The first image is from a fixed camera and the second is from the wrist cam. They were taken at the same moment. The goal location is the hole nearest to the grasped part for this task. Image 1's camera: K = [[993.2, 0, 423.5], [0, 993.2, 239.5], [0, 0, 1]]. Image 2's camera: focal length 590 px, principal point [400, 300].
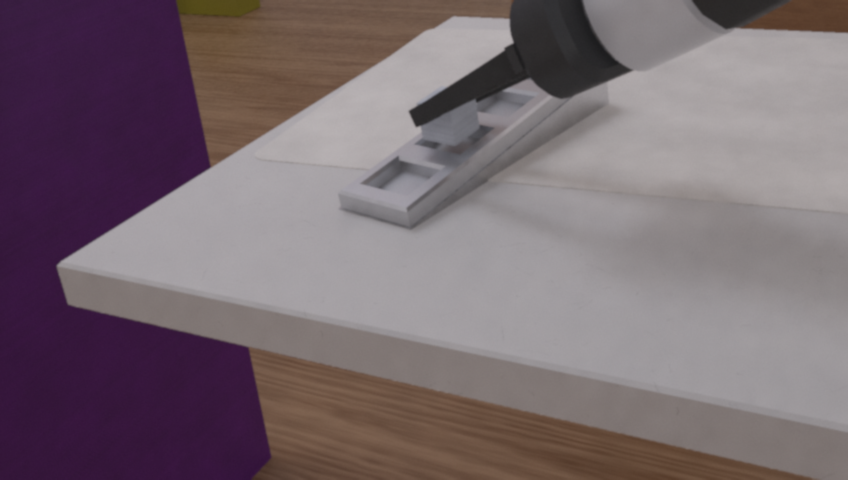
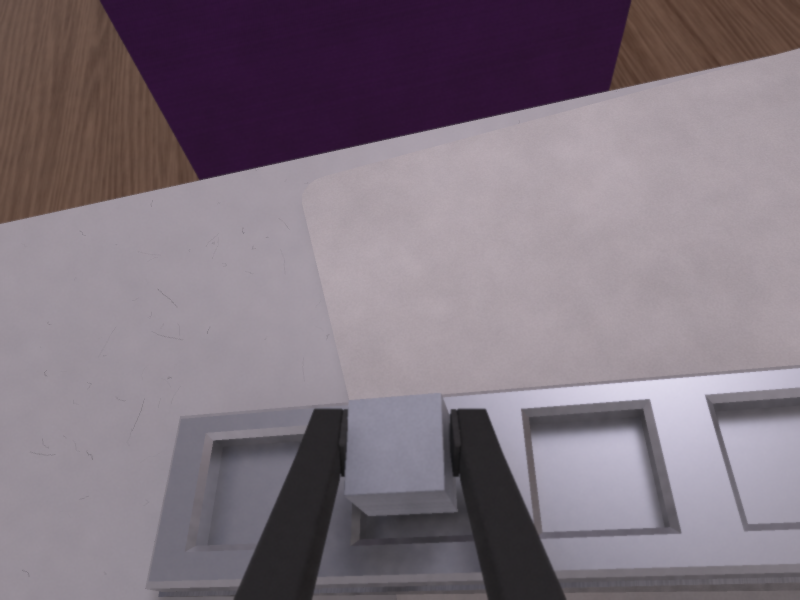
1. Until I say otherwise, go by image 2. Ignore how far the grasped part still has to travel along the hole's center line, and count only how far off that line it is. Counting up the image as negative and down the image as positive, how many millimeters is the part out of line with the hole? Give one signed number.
-2.0 mm
